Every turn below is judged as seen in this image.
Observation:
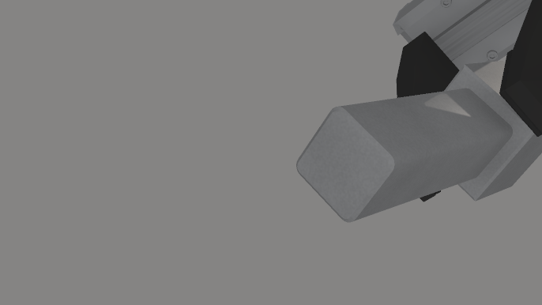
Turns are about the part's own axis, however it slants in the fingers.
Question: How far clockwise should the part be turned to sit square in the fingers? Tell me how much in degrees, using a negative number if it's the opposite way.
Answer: +19

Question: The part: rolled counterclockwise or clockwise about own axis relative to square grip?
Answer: counterclockwise
